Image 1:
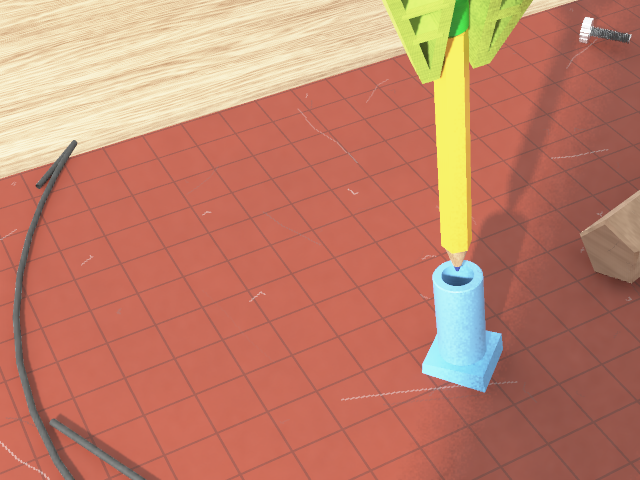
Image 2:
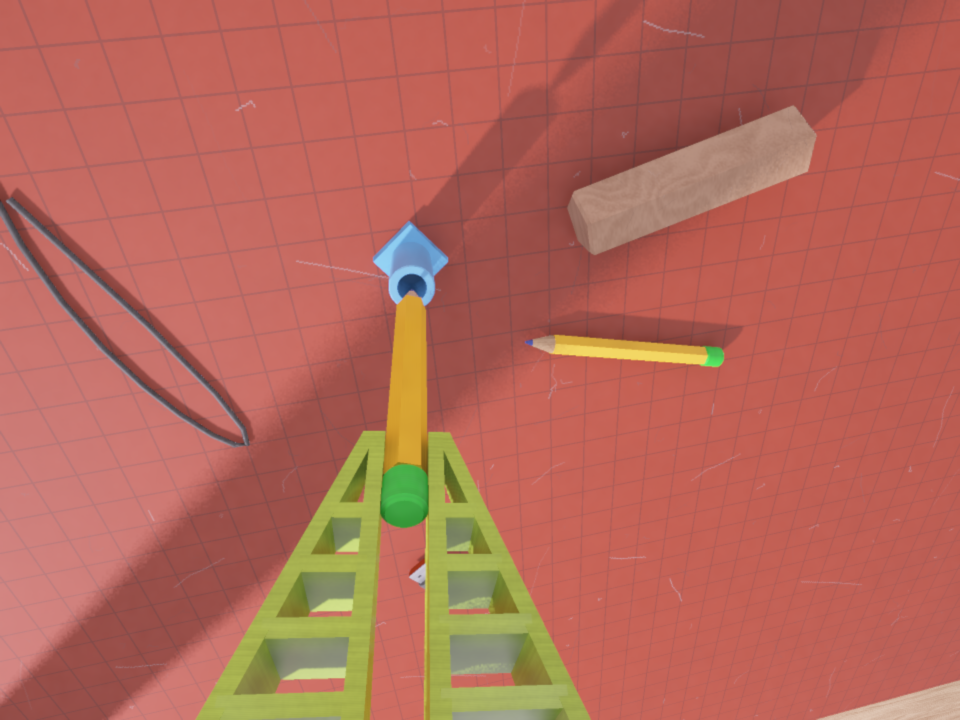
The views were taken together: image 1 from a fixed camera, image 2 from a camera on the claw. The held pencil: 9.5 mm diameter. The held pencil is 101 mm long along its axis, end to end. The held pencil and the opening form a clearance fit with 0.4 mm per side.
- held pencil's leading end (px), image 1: [457, 270]
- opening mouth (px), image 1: [457, 275]
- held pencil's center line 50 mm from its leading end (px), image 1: [453, 150]
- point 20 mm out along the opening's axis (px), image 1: [454, 225]
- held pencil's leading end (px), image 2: [412, 290]
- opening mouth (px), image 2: [412, 287]
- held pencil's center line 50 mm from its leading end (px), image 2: [409, 371]
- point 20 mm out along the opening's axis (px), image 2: [412, 308]
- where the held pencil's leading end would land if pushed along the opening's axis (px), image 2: [411, 288]
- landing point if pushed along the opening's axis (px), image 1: [457, 275]
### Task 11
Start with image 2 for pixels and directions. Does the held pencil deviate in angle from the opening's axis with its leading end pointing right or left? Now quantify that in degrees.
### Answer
right, 1.7 degrees
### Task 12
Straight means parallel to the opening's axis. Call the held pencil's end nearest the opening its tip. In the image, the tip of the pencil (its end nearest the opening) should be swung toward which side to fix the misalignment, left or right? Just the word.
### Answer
left
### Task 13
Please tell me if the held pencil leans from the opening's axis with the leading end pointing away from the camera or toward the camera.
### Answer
toward
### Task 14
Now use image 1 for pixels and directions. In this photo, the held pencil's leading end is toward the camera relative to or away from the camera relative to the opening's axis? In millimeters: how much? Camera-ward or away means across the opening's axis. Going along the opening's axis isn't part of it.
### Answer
toward, 0.2 mm
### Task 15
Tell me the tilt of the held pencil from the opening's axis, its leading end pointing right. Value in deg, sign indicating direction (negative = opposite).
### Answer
-1.3
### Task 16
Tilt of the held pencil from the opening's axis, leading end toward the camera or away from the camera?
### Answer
away
